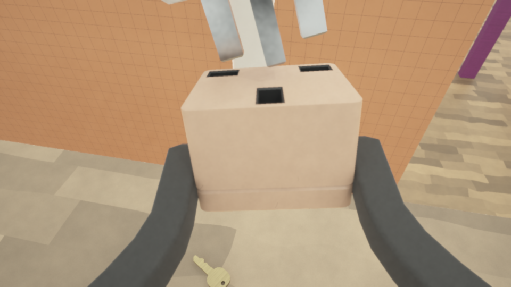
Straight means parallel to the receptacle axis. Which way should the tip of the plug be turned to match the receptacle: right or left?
Left

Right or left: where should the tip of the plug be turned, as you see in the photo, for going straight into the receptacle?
left

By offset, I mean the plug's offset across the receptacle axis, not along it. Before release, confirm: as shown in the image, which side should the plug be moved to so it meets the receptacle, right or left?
Left

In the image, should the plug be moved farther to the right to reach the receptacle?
No

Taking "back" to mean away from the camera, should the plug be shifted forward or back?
forward
